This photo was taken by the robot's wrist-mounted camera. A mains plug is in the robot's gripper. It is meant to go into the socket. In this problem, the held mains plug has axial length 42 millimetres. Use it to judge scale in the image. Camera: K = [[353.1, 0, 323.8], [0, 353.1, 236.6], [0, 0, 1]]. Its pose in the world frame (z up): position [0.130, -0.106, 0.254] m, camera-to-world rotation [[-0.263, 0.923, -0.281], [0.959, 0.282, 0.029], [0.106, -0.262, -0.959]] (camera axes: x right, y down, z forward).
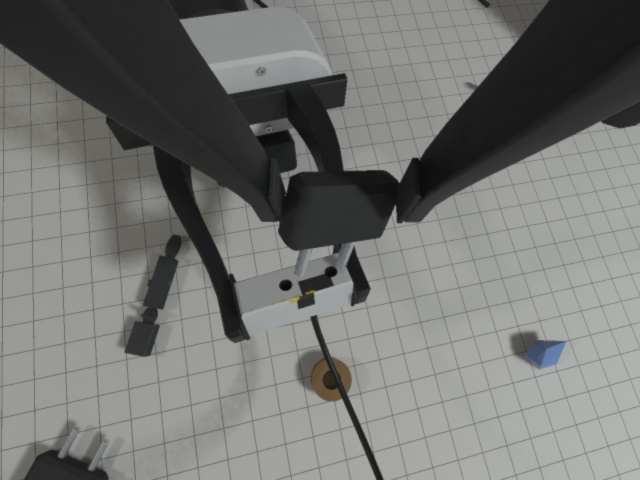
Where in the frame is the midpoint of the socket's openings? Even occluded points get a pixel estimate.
[308, 278]

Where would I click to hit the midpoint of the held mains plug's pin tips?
[320, 269]

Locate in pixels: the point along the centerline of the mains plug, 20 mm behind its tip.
[333, 229]

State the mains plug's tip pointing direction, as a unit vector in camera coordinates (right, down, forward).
[-0.25, 0.77, 0.58]

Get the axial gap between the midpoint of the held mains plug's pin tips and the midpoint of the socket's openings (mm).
4

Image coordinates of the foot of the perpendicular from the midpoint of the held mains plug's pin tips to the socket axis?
[308, 272]

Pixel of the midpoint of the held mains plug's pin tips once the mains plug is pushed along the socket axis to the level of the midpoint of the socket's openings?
[320, 275]

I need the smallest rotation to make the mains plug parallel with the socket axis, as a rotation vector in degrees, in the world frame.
[10, 18, 7]

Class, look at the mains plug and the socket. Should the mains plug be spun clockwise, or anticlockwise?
clockwise

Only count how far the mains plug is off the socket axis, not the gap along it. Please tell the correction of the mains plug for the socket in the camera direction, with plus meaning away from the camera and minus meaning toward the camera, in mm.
-1 mm

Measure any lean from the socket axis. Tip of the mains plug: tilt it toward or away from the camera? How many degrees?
Away, 14.5°

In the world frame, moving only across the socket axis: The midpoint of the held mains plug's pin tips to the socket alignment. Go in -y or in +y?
-y

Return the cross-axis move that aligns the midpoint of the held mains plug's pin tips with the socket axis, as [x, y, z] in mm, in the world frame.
[2.5, -4.3, 0.0]

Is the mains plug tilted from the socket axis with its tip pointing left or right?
Left

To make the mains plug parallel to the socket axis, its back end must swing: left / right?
Left

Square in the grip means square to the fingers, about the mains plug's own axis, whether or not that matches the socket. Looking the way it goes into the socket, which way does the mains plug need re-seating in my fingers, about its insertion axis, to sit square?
Clockwise

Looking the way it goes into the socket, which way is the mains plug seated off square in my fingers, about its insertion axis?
Counterclockwise

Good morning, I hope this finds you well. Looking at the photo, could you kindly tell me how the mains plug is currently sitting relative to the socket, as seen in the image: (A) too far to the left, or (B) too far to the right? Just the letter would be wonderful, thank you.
B

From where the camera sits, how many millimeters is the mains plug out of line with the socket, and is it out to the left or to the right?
5 mm, to the right

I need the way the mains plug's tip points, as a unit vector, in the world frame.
[0.62, -0.01, -0.79]
